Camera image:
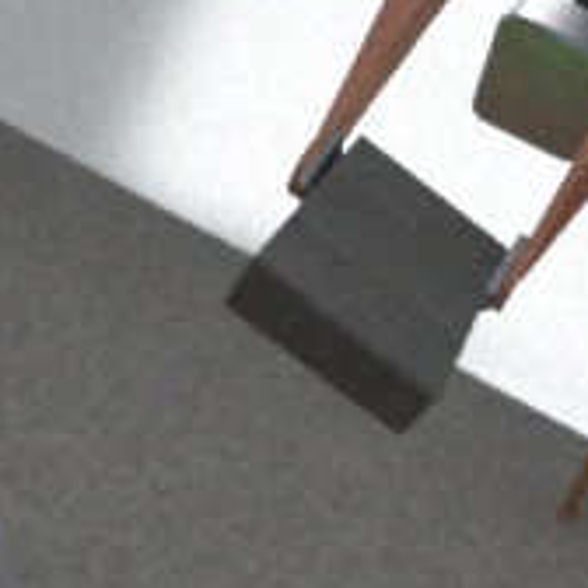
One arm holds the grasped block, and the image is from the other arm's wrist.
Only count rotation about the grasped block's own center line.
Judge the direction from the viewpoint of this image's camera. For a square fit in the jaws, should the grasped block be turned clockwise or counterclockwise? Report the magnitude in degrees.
counterclockwise, 14°
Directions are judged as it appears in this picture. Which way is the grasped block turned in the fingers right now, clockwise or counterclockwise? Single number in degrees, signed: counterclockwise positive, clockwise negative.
-14
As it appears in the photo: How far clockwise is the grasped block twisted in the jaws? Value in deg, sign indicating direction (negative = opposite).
14
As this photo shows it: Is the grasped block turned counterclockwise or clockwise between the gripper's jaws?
clockwise
